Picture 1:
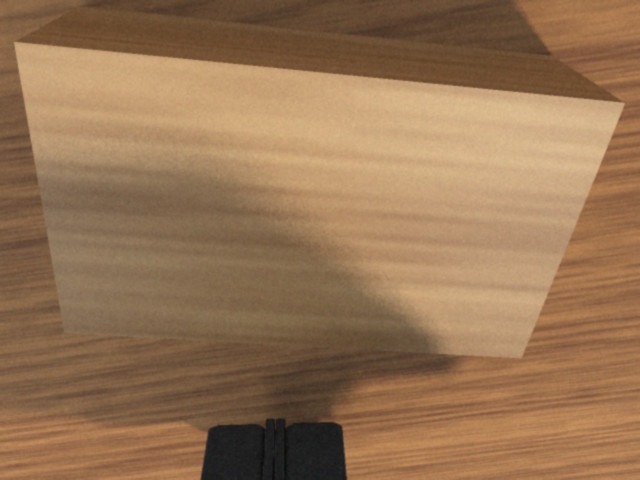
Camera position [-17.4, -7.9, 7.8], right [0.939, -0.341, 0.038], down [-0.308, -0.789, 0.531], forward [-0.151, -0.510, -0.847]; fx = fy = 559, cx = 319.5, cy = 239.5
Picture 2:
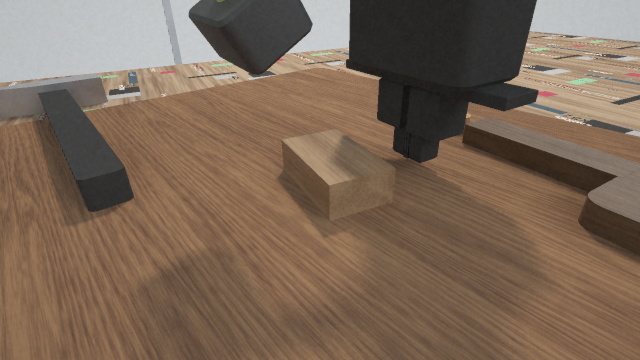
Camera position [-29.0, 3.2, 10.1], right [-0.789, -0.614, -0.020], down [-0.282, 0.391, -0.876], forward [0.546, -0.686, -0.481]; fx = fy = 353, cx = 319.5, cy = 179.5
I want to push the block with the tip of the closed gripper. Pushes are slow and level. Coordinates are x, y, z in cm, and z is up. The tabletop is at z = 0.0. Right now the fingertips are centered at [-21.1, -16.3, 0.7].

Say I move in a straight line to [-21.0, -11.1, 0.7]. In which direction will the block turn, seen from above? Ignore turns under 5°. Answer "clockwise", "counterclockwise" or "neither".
clockwise

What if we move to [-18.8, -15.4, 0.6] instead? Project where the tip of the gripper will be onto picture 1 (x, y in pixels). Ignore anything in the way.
[375, 379]
